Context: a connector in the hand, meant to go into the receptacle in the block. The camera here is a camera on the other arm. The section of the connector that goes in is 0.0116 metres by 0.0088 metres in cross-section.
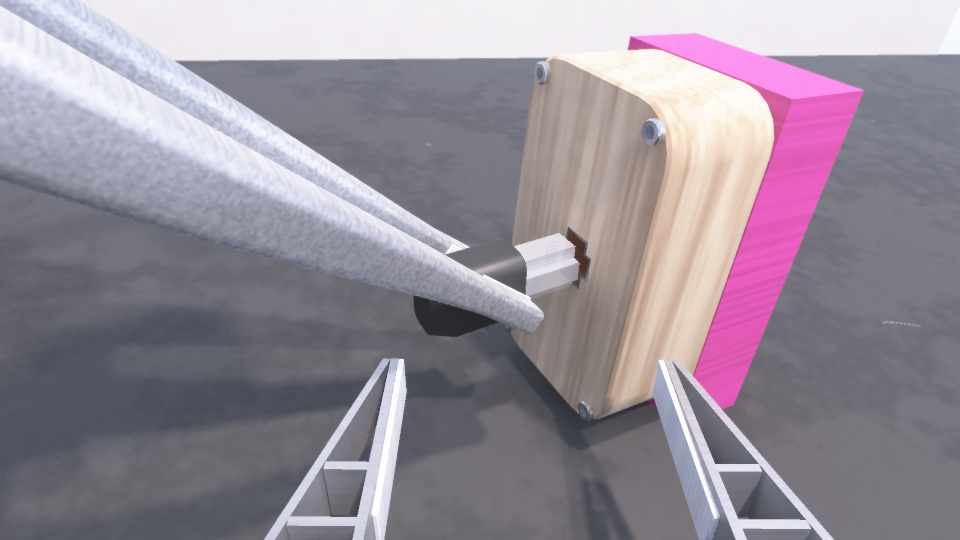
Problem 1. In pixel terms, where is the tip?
(565, 259)
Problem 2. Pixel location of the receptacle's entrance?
(573, 257)
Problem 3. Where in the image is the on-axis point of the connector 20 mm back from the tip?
(494, 282)
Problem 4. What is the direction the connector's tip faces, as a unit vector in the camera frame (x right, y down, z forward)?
[0.88, -0.27, 0.39]
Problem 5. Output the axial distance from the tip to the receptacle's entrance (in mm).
2.2
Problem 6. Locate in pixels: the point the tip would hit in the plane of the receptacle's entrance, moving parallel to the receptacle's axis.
(573, 257)
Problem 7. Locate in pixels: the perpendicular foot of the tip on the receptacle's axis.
(566, 259)
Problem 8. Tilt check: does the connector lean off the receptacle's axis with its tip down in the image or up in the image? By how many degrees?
4 degrees up
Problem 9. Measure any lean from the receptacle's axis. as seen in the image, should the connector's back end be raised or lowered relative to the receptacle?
it should be raised.
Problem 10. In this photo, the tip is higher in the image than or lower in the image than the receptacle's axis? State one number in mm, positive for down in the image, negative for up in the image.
-0.1
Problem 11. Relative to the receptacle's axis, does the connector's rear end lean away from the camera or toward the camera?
Away
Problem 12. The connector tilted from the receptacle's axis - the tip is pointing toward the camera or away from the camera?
Toward
